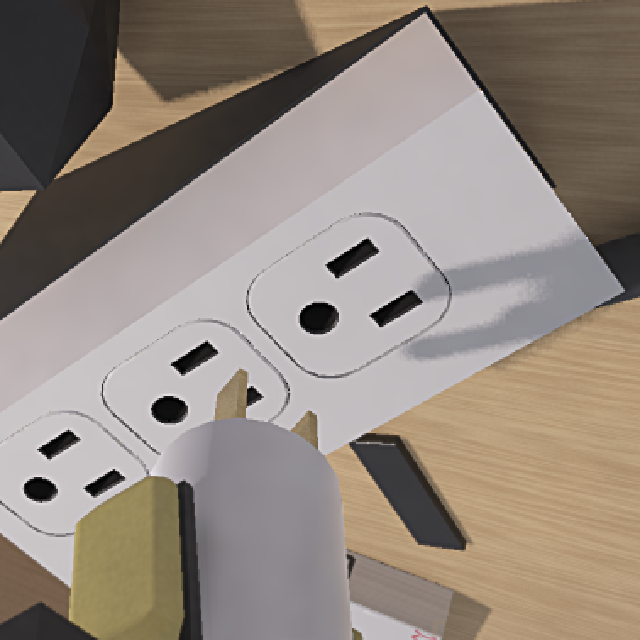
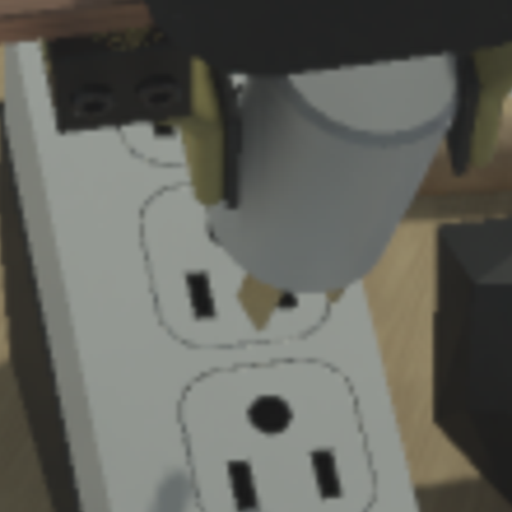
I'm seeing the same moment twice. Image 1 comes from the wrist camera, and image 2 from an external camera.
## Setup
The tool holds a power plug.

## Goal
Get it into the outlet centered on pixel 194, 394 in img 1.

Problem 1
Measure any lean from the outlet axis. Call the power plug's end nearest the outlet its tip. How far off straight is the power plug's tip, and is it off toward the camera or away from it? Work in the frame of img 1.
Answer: 6°, away from the camera
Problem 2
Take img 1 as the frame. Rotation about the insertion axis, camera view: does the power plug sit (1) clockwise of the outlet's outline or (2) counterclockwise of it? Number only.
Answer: 2
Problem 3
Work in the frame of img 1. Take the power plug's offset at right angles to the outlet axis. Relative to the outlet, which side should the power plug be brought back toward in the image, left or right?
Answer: Left
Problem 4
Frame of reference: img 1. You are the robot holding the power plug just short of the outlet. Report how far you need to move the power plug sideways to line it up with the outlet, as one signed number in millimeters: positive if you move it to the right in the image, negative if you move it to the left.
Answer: -8.6 mm
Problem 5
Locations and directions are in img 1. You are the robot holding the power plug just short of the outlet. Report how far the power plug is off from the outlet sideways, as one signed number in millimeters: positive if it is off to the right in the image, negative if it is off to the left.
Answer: +8.6 mm
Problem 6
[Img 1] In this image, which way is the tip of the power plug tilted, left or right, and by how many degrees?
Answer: Right, 5 degrees
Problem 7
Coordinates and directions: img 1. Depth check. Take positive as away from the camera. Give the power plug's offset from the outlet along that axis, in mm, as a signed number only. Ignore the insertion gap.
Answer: -8.2
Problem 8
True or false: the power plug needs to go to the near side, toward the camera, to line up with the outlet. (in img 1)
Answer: False
